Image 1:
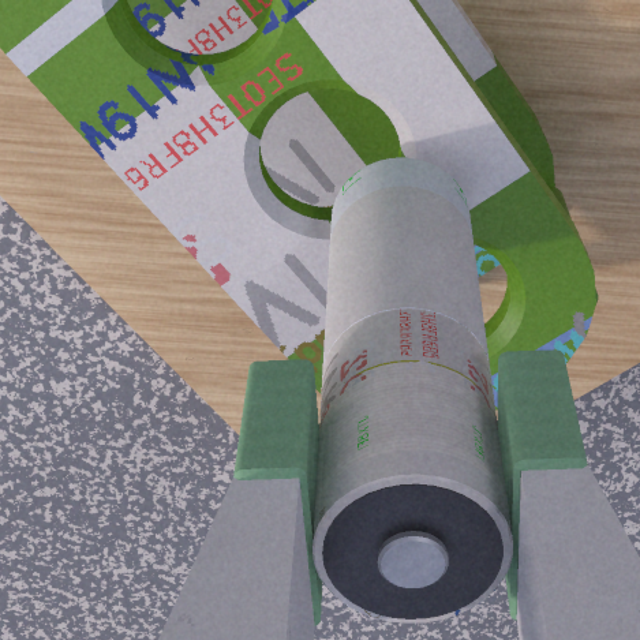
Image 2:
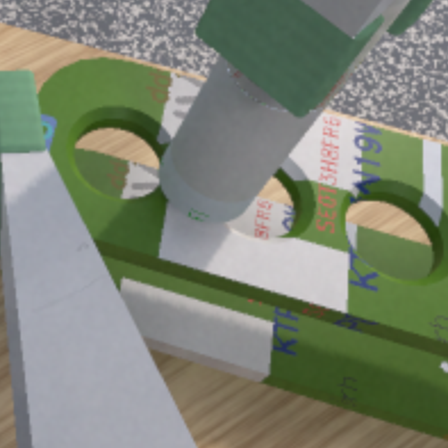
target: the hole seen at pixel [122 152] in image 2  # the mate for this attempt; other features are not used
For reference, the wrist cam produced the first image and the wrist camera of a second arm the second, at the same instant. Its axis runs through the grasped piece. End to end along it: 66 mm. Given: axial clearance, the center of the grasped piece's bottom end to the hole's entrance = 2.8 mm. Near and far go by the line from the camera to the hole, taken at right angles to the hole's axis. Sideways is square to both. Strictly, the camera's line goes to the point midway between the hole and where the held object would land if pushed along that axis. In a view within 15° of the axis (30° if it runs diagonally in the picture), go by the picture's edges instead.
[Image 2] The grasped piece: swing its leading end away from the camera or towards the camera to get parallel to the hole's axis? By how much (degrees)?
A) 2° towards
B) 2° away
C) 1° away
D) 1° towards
B
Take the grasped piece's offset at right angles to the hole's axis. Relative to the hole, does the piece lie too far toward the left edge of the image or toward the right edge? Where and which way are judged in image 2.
It lies too far toward the right edge.
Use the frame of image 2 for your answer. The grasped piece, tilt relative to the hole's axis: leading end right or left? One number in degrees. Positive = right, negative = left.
-1
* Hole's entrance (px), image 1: (445, 305)
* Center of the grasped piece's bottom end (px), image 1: (400, 220)
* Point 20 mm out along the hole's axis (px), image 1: (458, 386)
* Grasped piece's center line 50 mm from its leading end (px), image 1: (409, 453)
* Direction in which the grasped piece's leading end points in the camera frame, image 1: [0.01, -0.59, 0.81]
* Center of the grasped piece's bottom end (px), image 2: (204, 182)
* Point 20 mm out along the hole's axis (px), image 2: (147, 96)
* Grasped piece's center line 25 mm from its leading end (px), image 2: (253, 108)
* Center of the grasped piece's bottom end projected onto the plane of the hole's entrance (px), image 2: (199, 188)
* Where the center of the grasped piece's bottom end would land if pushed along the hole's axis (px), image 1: (399, 210)
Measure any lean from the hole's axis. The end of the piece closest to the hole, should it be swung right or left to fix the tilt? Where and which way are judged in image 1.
It should be swung left.
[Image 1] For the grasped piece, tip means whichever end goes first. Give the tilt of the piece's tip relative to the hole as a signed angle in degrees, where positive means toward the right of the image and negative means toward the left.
+2°
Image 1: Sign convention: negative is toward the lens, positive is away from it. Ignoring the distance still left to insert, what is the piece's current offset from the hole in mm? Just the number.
-16
